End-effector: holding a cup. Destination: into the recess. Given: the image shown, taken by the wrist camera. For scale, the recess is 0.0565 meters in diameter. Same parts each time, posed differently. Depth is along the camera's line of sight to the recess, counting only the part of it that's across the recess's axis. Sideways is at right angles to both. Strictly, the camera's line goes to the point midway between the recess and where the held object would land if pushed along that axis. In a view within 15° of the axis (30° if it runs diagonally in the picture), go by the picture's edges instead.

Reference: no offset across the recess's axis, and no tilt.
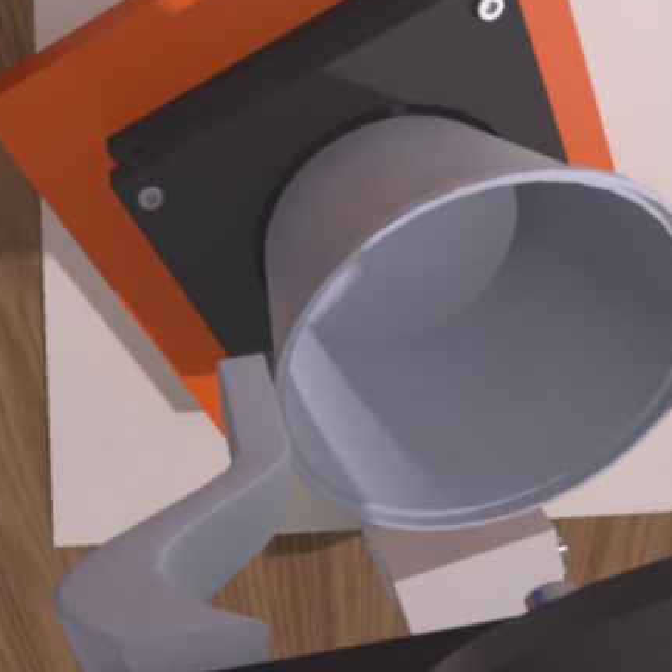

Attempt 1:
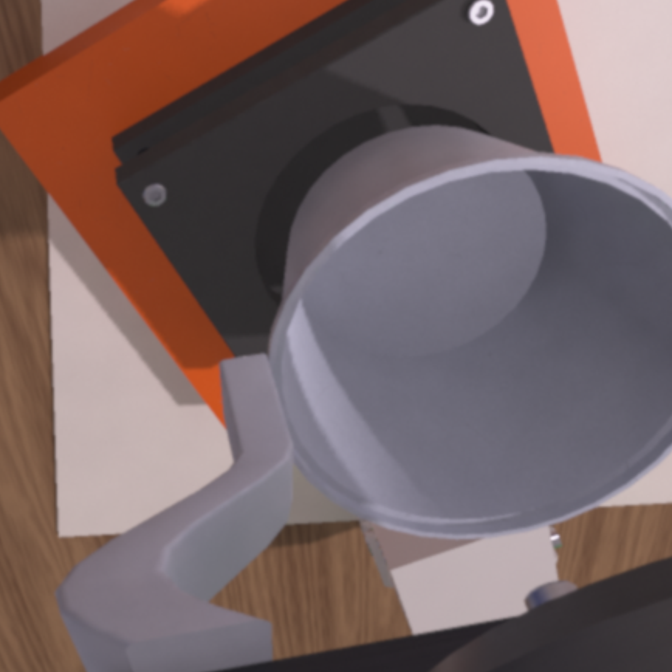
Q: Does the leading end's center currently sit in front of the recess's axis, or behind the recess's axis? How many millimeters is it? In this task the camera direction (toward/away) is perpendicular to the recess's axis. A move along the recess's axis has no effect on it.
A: Behind, 3.1 mm
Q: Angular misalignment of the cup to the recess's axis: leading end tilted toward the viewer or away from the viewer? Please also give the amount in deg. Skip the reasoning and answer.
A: Away, 8°
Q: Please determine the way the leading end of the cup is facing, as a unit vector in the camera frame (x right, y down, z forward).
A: [0.02, -0.42, 0.91]
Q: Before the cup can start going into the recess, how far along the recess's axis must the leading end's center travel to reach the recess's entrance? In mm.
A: 7.0 mm

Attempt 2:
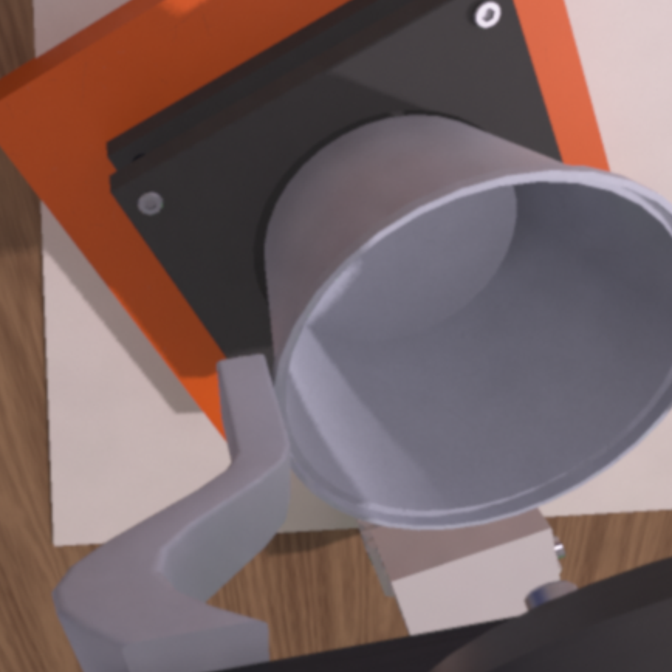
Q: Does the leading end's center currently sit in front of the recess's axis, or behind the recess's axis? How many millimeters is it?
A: In front, 1.2 mm
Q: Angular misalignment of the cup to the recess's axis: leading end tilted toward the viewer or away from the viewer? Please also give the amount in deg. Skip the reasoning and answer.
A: 0°
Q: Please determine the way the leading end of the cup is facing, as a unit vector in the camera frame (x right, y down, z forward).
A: [-0.11, -0.49, 0.86]
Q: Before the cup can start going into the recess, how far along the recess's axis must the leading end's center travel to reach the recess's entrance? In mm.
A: 1.8 mm
